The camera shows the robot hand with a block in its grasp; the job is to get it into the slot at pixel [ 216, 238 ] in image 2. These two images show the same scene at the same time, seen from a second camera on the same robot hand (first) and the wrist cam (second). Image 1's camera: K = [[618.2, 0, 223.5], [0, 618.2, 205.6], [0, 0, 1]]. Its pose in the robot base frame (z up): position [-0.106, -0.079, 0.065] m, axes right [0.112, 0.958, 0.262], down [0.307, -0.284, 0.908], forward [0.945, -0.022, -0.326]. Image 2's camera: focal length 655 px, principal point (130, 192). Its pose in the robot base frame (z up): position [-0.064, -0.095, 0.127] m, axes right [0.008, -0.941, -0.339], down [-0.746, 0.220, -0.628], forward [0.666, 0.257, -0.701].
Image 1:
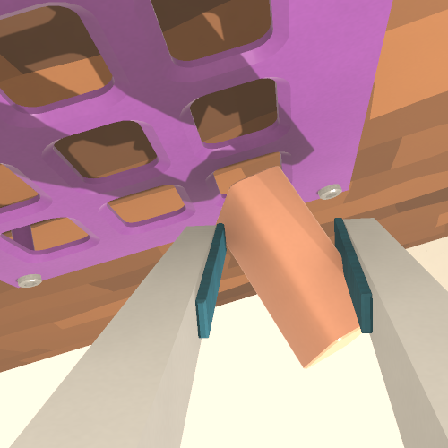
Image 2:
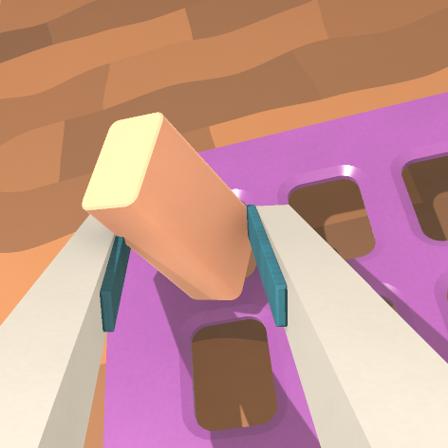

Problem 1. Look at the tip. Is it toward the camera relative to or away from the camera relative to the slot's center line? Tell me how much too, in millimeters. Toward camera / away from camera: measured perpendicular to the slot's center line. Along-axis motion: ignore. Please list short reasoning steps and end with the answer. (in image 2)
Image 2: tip at (224, 257), slot at (216, 238)
Image 1: tip at (245, 196), slot at (251, 181)
Let g be the gap along the axis, d the offset away from image 2's camera, and s the offset to the right in image 2
s ≈ -0.1 mm
In image 2 it looks -4.1 mm out along the axis: 0.62 g + 0.78 d = -4.1
In image 1 it looks 2.6 mm out along the axis: 0.94 g + 0.34 d + 0.07 s = 2.6
Solving: g = 6.6 mm, d = -10.5 mm
So: toward, 10.5 mm
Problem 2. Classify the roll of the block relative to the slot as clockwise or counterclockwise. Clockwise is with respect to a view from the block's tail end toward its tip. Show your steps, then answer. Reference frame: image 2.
Across its tip, its midline runs from (213, 300) to (234, 217)
Matched to the slot, that would run from (228, 298) to (219, 220)
So it's rolled about 21° clockwise
So: clockwise
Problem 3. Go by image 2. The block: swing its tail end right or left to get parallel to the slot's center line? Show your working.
Tip at (224, 257)
30 mm back along its center line: (136, 173)
If it were straight, that would be at (180, 154)
The difference has a component of 48.2 px left
At about 6.08 px/mm, that's 48.2 / 6.08 = 7.9 mm
Its tail end leans asin(7.9 / 30) = 15° that way, so its tip points right
So: right
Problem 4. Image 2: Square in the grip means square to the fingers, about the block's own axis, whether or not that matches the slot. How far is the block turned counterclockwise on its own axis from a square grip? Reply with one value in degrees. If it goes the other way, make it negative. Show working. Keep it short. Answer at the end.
Across its tip, its midline runs from (213, 300) to (234, 217)
Square in the fingers, that would run from (227, 298) to (220, 220)
So it's rolled about 19° clockwise
So: -19
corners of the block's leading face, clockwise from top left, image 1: (229, 183), (281, 161), (258, 207), (212, 228)
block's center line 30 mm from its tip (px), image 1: (329, 324)
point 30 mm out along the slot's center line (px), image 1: (291, 312)
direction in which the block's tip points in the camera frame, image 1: [-0.51, -0.79, 0.34]
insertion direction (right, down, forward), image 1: [-0.26, -0.91, 0.33]
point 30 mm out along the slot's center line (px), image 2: (175, 142)
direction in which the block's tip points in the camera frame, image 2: [0.58, 0.53, 0.62]
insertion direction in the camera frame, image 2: [0.34, 0.63, 0.70]
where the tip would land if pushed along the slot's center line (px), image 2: (231, 275)
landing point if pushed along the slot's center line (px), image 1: (236, 167)
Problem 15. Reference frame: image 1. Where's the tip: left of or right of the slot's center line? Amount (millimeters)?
left, 2.1 mm
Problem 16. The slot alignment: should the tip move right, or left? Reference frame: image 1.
right
